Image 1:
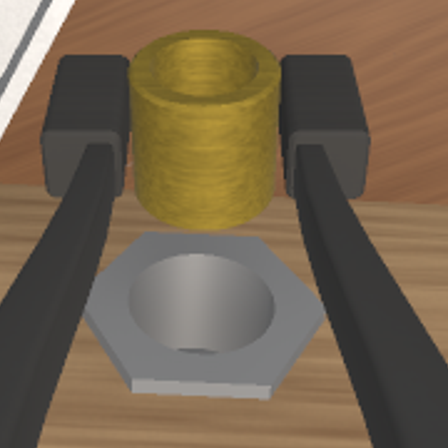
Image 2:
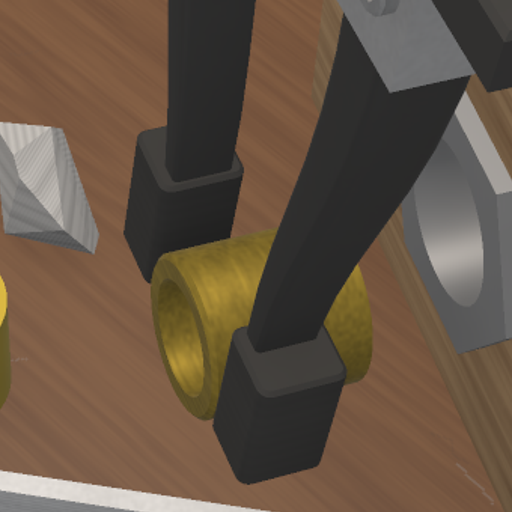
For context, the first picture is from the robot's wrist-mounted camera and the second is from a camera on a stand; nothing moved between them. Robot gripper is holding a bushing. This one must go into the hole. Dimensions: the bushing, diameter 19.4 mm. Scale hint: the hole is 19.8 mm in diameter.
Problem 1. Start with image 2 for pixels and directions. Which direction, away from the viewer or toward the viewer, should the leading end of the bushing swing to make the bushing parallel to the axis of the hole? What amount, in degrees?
6° toward
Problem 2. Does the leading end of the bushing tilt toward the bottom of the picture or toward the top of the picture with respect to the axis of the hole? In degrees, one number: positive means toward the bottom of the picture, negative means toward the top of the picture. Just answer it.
0
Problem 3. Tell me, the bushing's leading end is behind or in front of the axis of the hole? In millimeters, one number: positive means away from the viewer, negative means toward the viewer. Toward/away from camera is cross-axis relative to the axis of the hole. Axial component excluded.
8.1
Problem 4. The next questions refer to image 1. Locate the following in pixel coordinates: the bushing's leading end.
(204, 183)
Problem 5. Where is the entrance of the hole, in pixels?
(201, 300)
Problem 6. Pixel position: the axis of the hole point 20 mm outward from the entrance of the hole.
(210, 177)
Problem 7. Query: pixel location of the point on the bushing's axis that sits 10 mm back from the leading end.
(204, 124)
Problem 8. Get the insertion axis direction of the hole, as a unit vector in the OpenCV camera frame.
[-0.04, 0.87, 0.49]
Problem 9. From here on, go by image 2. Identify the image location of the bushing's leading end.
(335, 300)
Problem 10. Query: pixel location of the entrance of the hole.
(447, 220)
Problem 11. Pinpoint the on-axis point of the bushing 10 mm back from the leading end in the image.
(254, 320)
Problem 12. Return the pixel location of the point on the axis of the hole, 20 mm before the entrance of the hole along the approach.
(277, 261)
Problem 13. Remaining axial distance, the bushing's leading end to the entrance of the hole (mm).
12.4 mm
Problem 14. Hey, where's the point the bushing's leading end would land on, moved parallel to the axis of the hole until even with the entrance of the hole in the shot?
(436, 275)
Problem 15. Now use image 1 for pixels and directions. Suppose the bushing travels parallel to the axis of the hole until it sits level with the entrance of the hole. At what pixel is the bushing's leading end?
(199, 254)
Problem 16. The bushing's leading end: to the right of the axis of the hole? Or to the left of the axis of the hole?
Left
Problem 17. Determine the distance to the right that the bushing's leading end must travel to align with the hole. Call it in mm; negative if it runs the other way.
0.7
